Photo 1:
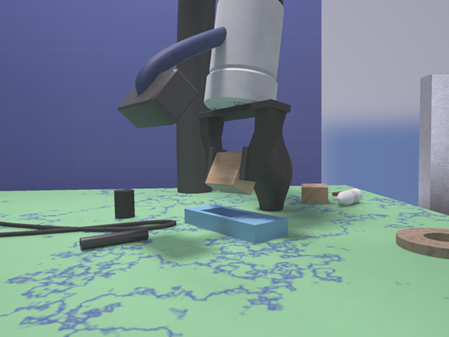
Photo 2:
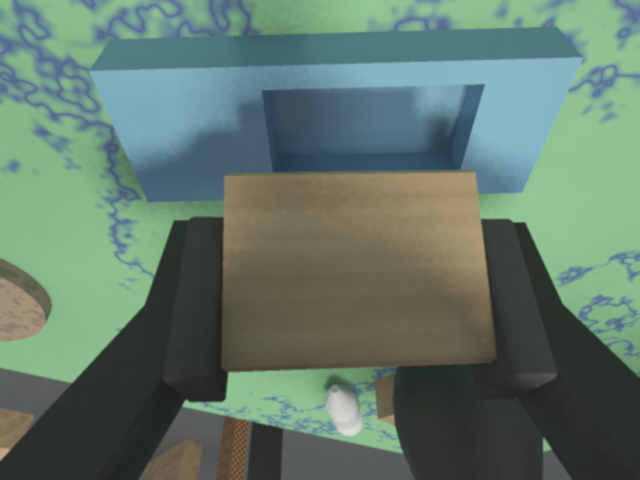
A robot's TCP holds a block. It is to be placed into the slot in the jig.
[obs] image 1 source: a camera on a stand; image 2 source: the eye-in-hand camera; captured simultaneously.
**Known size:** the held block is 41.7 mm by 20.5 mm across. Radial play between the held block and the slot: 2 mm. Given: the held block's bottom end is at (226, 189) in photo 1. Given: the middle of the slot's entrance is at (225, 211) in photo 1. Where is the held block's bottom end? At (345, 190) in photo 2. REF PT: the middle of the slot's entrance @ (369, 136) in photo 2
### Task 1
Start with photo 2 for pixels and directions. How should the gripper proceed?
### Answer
Swing the block's back end 3° to the right and 28° toward the viewer, pivoting on its leading end. Twist it 3° anticlockwise, as seen from its back end. Shift the block 6 mm to the right and 4 mm away from the viewer. Then slide it straight in.
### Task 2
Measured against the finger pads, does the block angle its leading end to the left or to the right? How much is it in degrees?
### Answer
2° left
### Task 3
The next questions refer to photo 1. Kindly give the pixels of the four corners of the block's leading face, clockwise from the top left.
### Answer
(205, 184), (232, 186), (249, 195), (221, 192)
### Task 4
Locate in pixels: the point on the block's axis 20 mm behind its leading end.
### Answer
(234, 168)
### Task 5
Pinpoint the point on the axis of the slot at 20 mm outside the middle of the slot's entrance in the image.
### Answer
(225, 189)
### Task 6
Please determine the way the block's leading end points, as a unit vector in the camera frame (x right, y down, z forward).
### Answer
[-0.35, 0.91, -0.24]
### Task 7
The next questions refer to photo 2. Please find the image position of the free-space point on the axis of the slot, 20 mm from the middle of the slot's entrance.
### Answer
(378, 198)
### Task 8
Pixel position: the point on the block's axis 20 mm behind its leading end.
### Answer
(350, 296)
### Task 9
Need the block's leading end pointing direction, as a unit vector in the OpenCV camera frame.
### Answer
[-0.03, -0.97, 0.22]
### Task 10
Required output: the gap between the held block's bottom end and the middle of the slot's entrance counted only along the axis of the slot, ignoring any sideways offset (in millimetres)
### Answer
21
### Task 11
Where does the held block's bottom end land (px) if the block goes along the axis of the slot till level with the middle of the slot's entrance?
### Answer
(340, 126)
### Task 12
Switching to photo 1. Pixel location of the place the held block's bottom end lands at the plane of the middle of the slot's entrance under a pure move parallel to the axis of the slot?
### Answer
(227, 213)
